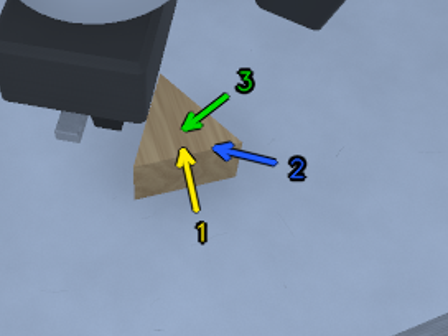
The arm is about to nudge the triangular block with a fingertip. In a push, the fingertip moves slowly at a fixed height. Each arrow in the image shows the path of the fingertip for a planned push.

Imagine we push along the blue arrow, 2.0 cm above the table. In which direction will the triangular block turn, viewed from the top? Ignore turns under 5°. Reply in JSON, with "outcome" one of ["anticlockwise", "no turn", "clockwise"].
{"outcome": "no turn"}
